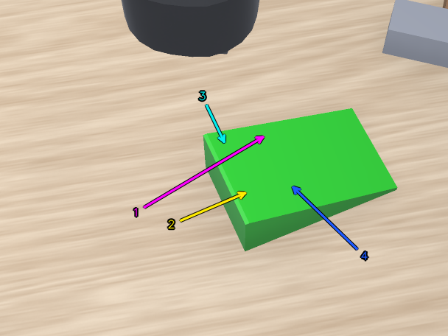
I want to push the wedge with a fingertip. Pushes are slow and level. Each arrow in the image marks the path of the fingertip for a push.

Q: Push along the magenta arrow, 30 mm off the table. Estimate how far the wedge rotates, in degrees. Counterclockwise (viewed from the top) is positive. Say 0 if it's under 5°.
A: -29
